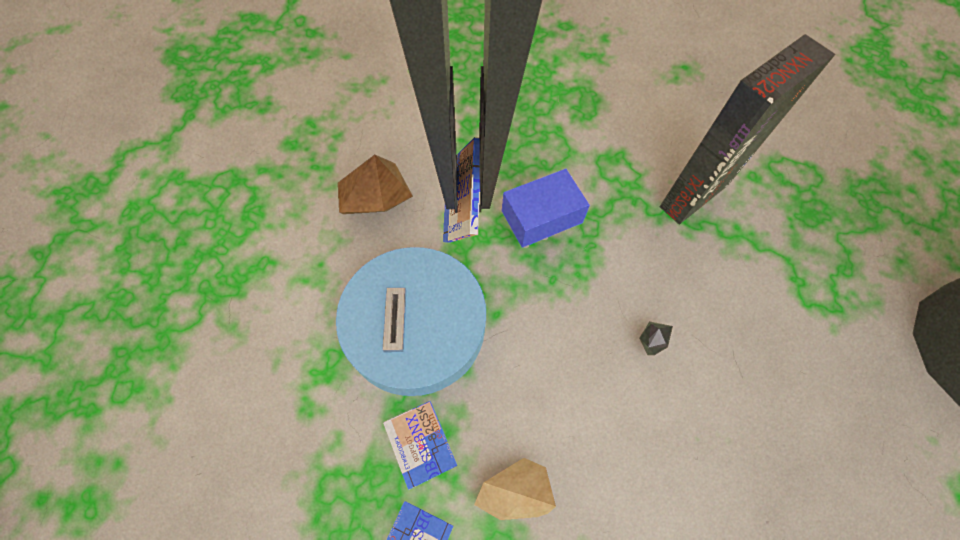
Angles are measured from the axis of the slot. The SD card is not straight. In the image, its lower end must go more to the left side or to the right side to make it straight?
right
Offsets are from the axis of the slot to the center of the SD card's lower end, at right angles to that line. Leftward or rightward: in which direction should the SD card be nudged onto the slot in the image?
Leftward
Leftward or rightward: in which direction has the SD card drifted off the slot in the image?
Rightward
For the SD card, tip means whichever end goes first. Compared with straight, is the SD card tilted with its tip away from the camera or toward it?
It's tilted with its tip away from the camera.
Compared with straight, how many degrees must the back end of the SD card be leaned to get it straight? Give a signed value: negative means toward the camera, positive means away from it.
+27°
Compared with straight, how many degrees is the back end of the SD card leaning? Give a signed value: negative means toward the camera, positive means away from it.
-27°
